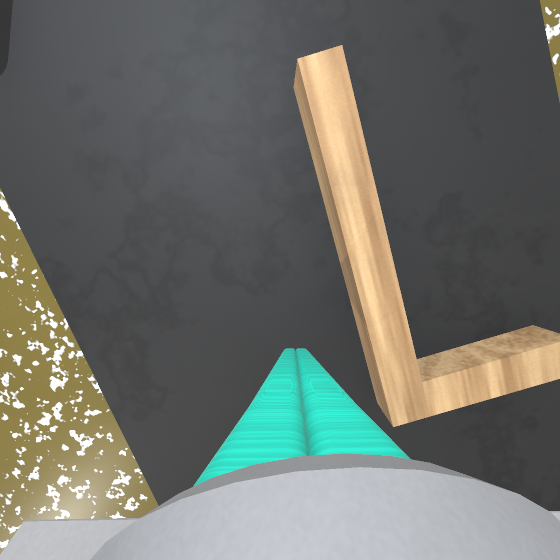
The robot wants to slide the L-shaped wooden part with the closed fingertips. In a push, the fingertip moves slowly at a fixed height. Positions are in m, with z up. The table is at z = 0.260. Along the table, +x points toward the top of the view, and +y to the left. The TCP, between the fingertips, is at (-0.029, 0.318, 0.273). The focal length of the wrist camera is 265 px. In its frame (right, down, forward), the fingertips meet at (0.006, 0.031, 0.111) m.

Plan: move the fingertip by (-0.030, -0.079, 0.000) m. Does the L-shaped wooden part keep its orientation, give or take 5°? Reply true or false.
false

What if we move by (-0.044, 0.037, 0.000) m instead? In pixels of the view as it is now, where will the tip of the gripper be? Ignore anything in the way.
(209, 449)
